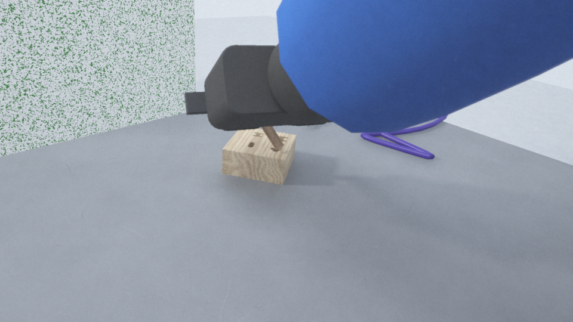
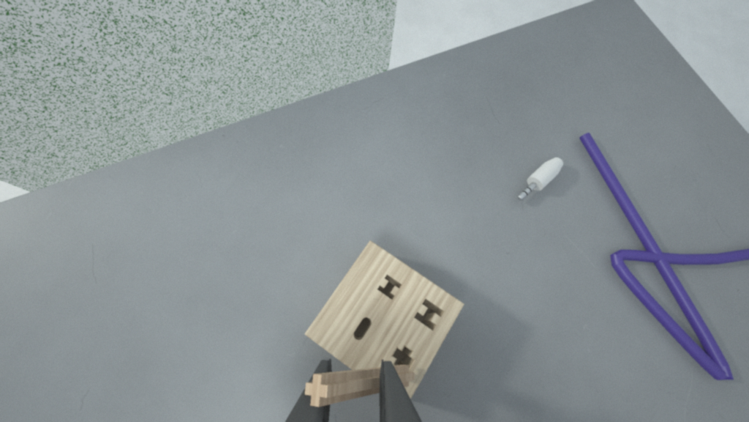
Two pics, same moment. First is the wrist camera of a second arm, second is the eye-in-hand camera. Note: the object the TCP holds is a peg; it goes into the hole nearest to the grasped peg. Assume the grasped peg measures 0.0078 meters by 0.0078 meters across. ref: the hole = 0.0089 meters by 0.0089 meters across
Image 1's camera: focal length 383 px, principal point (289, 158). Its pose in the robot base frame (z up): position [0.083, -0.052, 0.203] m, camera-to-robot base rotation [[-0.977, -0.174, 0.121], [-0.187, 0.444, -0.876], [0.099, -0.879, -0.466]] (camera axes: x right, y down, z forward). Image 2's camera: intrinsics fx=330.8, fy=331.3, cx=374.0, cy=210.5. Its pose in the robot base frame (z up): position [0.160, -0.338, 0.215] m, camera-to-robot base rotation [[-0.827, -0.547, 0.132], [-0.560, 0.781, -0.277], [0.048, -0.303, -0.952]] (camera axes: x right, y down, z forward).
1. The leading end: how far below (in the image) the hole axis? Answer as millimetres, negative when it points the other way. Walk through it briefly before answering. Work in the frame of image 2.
Leading end at (405, 375), hole at (403, 358)
Gap along the axis ≈ 4.7 mm
Pushed straight in, it lands at (404, 373)
Its miss has a component of 15.4 px down in the image
Scale that way ≈ 2.54 px/mm
Offset = 15.4 / 2.54 = 6.1 mm
So: +6.1
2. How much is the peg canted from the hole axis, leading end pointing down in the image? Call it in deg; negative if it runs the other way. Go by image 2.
+4
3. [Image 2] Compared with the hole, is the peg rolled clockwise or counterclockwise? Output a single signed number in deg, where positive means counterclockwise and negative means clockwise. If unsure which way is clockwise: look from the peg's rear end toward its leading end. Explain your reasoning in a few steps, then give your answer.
Across its leading end, its midline runs from (405, 365) to (405, 385)
Matched to the hole, that would run from (410, 367) to (401, 383)
So it's rolled about 33° counterclockwise
So: +33
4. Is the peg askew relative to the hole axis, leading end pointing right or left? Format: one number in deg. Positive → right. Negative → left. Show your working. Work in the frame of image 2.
Leading end at (405, 375)
50 mm back along its center line: (331, 387)
If it were straight, that would be at (431, 406)
The difference has a component of 97.2 px left
At about 3.53 px/mm, that's 97.2 / 3.53 = 27.5 mm
Its rear end leans asin(27.5 / 50) = 33° that way, so its leading end points right
So: +33
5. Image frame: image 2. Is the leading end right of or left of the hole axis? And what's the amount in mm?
right, 0.2 mm
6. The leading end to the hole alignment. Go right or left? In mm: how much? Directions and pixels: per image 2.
left, 0.2 mm
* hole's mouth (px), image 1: (276, 149)
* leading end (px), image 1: (279, 147)
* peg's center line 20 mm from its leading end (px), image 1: (268, 128)
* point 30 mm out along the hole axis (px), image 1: (279, 115)
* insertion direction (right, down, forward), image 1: [-0.10, 0.88, 0.47]
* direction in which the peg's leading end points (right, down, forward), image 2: [0.51, 0.32, 0.80]
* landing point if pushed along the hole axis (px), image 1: (279, 152)
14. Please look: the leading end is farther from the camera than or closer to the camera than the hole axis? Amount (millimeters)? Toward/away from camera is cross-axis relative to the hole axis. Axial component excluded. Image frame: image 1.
closer, 5.4 mm
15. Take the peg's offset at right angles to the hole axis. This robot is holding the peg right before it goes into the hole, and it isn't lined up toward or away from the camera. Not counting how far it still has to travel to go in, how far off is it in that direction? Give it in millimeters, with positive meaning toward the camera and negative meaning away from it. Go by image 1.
+5.4 mm
